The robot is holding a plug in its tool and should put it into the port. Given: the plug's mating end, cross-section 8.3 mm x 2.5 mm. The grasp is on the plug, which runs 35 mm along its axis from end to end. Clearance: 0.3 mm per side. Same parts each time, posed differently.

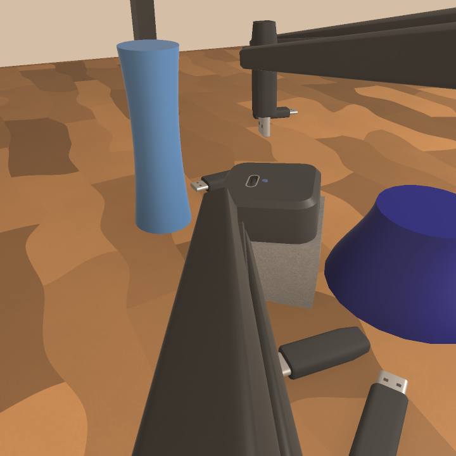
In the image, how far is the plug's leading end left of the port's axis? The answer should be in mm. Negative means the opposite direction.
-4.8

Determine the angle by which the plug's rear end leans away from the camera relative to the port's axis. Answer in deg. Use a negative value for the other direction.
2

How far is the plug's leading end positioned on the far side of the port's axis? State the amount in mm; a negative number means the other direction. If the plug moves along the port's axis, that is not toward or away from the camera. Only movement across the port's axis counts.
3.7

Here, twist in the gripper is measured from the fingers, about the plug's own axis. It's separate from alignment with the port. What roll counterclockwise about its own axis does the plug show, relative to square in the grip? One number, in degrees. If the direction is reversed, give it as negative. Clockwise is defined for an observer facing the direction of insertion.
25
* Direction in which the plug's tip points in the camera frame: [0.04, 0.86, 0.50]

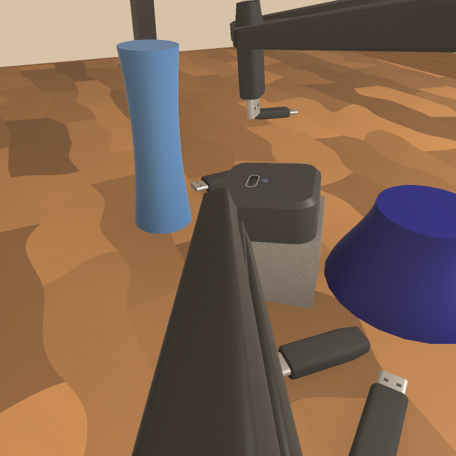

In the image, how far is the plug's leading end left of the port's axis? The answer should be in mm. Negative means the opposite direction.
-1.5

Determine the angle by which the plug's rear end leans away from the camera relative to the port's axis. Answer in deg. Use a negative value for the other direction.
0

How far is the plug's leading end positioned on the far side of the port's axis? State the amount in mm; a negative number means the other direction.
6.5

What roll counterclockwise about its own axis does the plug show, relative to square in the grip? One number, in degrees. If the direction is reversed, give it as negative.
-24
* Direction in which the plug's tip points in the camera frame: [0.08, 0.84, 0.53]

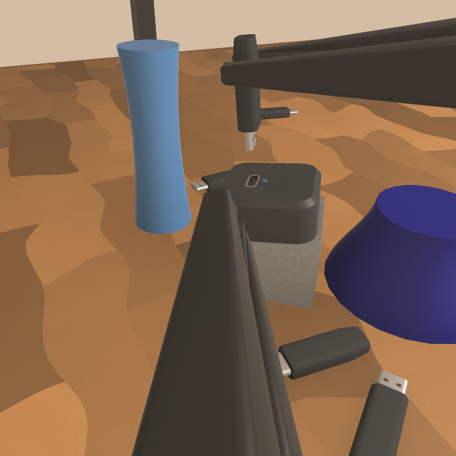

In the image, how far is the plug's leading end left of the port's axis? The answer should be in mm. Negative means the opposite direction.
0.0

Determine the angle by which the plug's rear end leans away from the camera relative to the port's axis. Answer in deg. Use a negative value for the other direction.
0

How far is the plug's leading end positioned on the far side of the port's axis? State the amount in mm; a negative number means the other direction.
0.0

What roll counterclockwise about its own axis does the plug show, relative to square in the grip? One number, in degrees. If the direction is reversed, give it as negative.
0
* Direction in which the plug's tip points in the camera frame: [0.08, 0.84, 0.53]

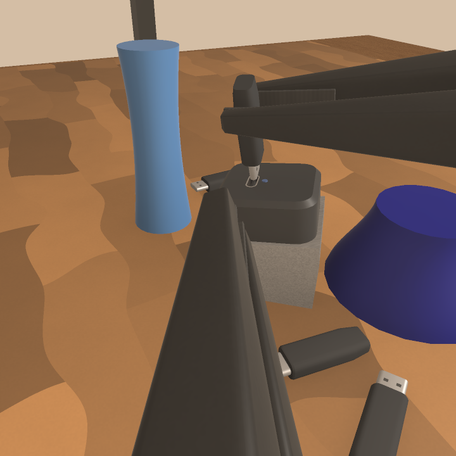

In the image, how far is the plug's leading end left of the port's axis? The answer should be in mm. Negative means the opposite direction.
-1.0

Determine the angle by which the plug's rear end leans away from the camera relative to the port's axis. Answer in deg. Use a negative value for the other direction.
-16

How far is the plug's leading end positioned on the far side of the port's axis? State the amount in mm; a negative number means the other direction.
-1.0

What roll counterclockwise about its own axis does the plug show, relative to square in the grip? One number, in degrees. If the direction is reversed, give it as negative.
0
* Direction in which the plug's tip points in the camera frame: [0.14, 0.66, 0.74]
